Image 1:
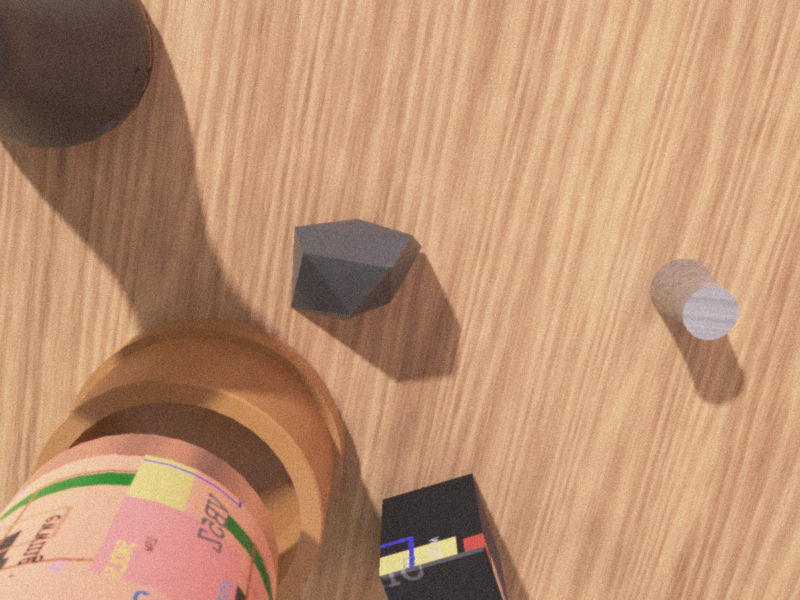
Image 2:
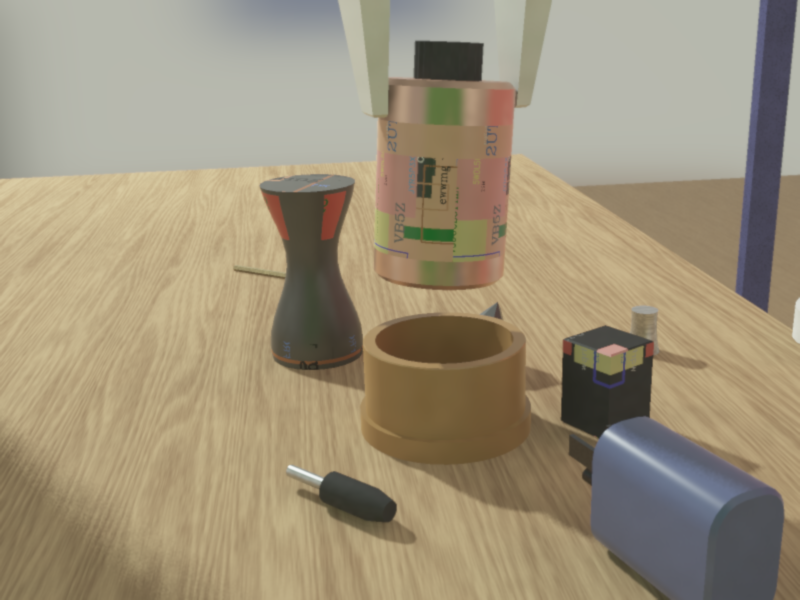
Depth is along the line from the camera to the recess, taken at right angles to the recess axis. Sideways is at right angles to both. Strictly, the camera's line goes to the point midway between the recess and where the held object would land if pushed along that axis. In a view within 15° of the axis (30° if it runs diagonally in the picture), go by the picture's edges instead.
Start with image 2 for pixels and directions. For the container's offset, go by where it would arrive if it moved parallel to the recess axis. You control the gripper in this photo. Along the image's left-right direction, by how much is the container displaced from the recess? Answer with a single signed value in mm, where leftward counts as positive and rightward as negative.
+1.6 mm
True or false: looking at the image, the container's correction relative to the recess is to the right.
True
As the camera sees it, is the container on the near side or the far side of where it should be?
the far side
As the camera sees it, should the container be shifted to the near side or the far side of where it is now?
the near side
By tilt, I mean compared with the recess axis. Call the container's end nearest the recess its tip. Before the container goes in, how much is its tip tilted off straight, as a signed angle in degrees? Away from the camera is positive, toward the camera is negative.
-3°
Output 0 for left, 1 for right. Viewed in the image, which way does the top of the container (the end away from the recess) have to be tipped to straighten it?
0
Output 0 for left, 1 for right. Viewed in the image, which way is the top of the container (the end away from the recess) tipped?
1
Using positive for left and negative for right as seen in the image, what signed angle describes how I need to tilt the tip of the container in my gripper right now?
-4°
